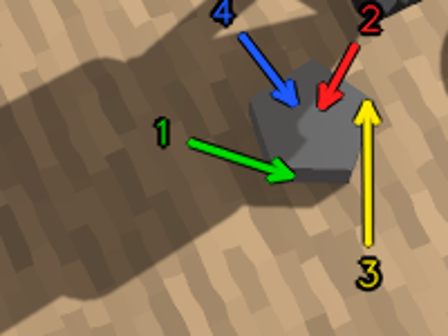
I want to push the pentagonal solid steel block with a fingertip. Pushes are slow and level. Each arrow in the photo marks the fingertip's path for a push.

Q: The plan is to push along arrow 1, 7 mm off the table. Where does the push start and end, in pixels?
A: From (191, 142) to (290, 175)

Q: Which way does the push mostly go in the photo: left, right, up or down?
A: right

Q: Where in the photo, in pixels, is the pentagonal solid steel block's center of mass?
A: (311, 126)

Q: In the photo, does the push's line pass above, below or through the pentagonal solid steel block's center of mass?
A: Below it

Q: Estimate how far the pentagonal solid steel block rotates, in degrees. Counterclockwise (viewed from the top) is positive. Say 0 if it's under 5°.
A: 33
